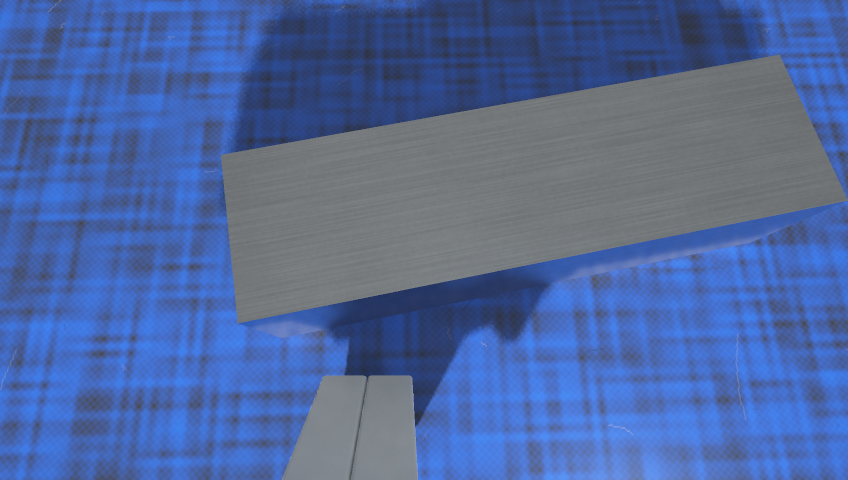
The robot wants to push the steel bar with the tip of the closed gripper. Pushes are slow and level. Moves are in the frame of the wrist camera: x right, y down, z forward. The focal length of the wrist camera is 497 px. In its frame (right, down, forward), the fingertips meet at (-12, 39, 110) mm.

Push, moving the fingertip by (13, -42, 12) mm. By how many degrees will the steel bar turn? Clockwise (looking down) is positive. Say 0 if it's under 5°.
21

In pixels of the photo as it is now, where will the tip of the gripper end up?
(425, 228)
